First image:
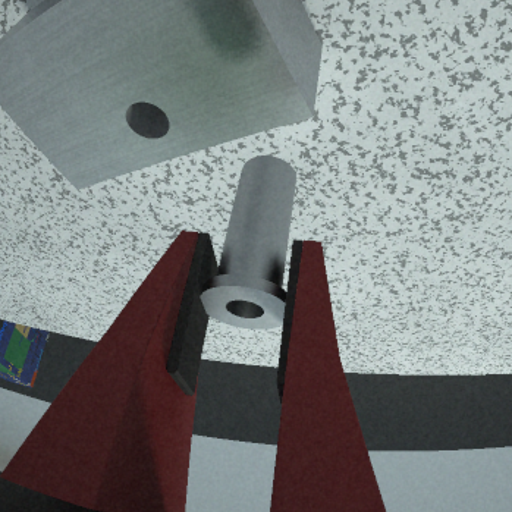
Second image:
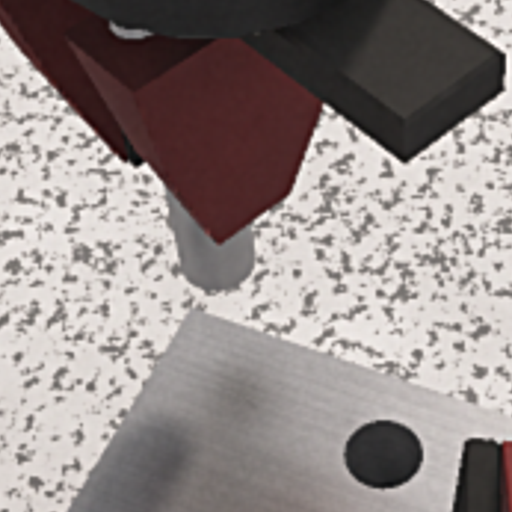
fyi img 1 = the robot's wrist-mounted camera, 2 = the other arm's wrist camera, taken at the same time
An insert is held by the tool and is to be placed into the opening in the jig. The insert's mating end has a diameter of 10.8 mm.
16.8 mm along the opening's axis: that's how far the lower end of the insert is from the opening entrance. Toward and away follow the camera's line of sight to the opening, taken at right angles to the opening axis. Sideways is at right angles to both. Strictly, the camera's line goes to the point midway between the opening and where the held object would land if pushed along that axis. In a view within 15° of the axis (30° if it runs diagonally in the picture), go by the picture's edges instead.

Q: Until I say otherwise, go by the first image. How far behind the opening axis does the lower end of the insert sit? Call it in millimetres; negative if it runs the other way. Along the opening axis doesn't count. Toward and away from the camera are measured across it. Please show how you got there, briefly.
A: The first image: leading end at [269, 175], opening at [147, 121]
The second image: leading end at [218, 261], opening at [383, 454]
Let g be the gap along the axis, d the offset away from the first image's camera, and s the offset to the right in the first image
s ≈ 28.6 mm
In the first image it looks -1.4 mm out along the axis: 0.71 g + 0.69 d - 0.13 s = -1.4
In the second image it looks -22.4 mm across the axis (right is positive): 0.95 d - 0.32 s = -22.4
Solving: g = 16.8 mm, d = -13.9 mm
Answer: -13.9
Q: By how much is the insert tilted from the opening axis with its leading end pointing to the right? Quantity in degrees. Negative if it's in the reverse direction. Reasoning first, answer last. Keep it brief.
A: Leading end at [269, 175]
20 mm back along its center line: [252, 262]
If it were straight, that would be at [252, 262]
The difference has a component of 0.0 px to the right
At about 5.89 px/mm, that's 0.0 / 5.89 = 0.0 mm
Its tail end leans asin(0.0 / 20) = 0° that way
Answer: 0
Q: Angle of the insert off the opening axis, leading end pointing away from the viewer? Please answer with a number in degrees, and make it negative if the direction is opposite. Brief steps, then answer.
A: If it were straight, the insert would be seen about 47° from end-on
It's seen about 47° from end-on
Its tail end leans 47 - 47 = 0°
Answer: 0
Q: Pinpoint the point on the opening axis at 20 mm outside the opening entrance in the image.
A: [117, 183]
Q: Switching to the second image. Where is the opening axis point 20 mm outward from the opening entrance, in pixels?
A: [380, 376]
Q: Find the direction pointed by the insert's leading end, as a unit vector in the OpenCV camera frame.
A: [0.03, 0.61, 0.79]
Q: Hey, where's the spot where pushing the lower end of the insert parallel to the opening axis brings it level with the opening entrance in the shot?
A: [230, 329]
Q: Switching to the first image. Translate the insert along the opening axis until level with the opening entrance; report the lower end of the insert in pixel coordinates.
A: [280, 121]
